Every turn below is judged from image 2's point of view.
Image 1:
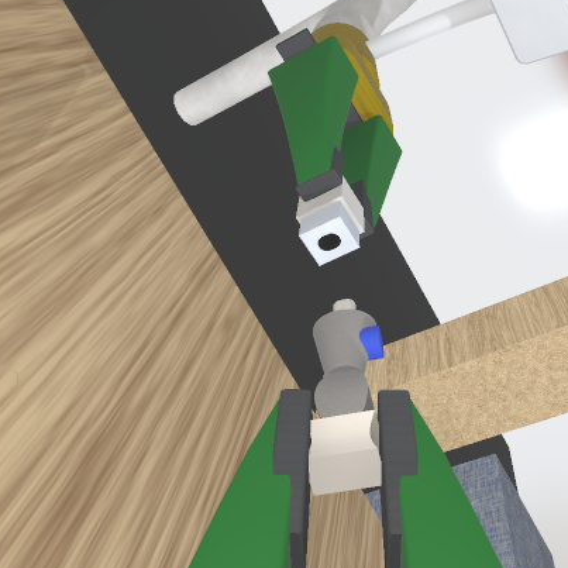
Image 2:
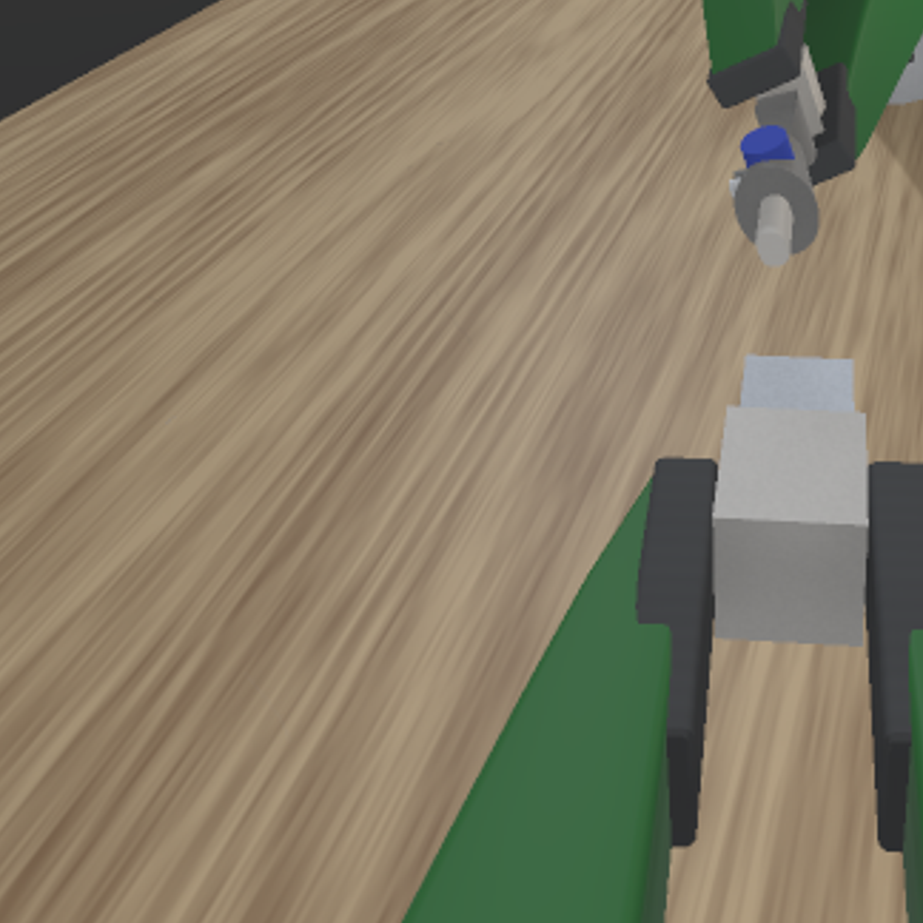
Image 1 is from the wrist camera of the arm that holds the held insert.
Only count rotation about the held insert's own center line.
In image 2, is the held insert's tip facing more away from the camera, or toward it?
Toward

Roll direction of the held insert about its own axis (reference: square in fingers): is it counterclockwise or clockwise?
Clockwise
